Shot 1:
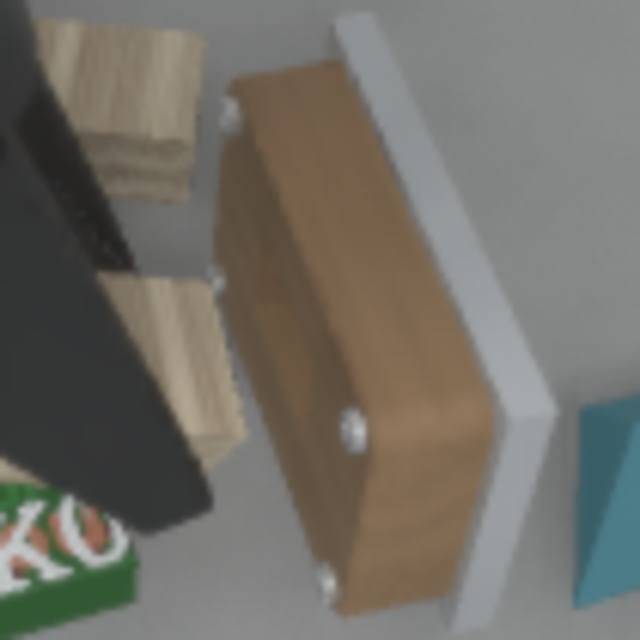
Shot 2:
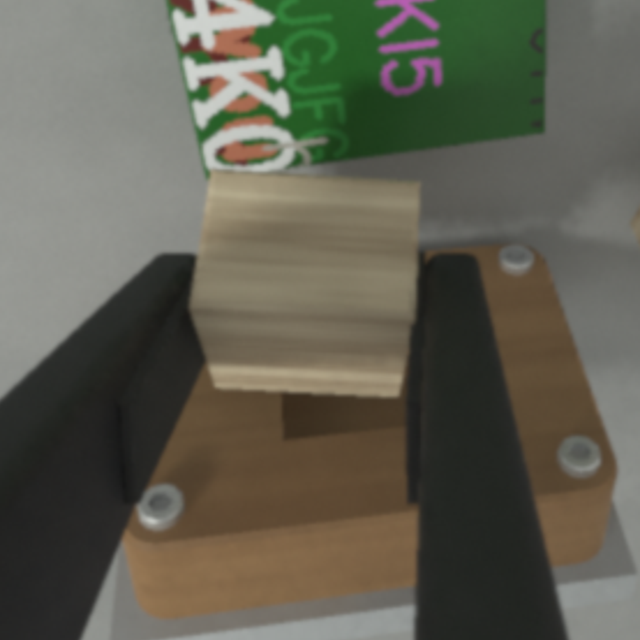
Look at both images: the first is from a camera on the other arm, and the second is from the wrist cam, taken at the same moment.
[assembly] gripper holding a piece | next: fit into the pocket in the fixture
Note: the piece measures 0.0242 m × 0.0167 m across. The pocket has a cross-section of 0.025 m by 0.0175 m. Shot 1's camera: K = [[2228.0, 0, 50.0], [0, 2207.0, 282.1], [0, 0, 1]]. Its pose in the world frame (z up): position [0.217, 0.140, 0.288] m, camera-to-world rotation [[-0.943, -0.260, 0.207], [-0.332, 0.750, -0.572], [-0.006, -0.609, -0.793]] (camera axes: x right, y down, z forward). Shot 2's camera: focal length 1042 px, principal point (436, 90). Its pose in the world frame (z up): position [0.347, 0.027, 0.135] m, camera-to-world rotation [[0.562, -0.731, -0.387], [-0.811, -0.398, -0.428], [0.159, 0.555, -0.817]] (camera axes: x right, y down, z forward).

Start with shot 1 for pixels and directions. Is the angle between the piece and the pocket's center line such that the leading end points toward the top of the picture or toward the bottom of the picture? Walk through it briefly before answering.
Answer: Leading end at (203, 387)
10 mm back along its center line: (140, 383)
If it were straight, that would be at (133, 401)
The difference has a component of 16.5 px toward the top of the picture
At about 7.2 px/mm, that's 16.5 / 7.2 = 2.3 mm
Its tail end leans asin(2.3 / 10) = 13° that way, so its leading end points toward the bottom of the picture
Answer: down
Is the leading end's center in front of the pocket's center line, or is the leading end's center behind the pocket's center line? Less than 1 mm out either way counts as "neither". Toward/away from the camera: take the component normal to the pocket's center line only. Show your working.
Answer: Shot 1: leading end at (203, 387), pocket at (283, 336)
Shot 2: leading end at (313, 332), pocket at (366, 381)
Let g be the gap along the axis, d the offset away from shot 1's camera, and s the offset downward in shot 1
s ≈ 4.8 mm
In shot 1 it looks 12.3 mm out along the axis: 0.97 g + 0.23 d = 12.3
In shot 2 it looks 6.7 mm out along the axis: 0.65 g + 0.67 d + 0.36 s = 6.7
Solving: g = 14.2 mm, d = -6.3 mm
Answer: in front
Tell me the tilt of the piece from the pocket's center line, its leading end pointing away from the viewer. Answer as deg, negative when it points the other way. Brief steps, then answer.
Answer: If it were straight, the piece would be seen about 79° from end-on
It's seen about 58° from end-on
Its tail end leans 79 - 58 = 21° toward the viewer, so its leading end points away from the viewer
Answer: 21
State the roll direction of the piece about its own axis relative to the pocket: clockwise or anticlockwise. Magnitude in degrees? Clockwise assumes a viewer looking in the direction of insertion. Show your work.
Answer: Across its leading end, its midline runs from (186, 317) to (220, 460)
Matched to the pocket, that would run from (180, 324) to (226, 453)
So it's rolled about 9° clockwise
Answer: 9 deg clockwise
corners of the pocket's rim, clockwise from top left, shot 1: (262, 233), (315, 370), (304, 440), (253, 306)
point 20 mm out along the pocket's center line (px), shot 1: (148, 363)
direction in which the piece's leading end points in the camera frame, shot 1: [0.88, 0.08, 0.46]
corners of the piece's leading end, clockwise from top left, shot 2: (237, 275), (397, 285), (392, 392), (222, 383)
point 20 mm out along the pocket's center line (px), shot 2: (364, 283)
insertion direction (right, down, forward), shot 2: [-0.03, 0.83, 0.56]
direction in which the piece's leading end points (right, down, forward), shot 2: [-0.09, 0.52, 0.85]
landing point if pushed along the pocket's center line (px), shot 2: (316, 401)
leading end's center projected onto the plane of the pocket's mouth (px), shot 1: (300, 367)
